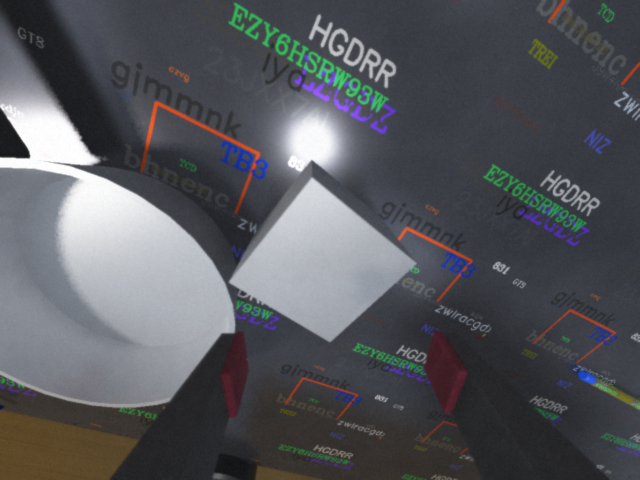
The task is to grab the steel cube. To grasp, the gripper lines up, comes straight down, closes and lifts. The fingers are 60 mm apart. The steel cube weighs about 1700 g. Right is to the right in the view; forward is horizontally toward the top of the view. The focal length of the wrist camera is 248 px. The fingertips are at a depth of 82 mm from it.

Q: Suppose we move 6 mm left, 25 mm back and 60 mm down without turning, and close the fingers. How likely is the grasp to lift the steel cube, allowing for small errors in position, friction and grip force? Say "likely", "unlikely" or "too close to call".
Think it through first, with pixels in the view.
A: Open fingertips: (265, 297) and (366, 297)
Their height above the table: 35 mm
Way in: clear.
The fingers overlap it by 25 mm from their tips.
They meet a corner or a slope.
That's too steep for friction to hold.
Answer: unlikely

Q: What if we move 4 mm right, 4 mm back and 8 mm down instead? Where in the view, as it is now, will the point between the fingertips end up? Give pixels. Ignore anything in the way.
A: (348, 339)

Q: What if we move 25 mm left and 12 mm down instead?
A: (267, 326)

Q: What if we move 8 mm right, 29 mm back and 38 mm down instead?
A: (344, 331)

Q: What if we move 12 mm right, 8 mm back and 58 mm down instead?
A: (348, 275)

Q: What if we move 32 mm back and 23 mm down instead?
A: (331, 359)

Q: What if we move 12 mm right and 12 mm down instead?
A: (366, 322)

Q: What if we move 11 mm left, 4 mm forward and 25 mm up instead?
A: (303, 429)

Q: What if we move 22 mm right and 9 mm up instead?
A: (415, 373)
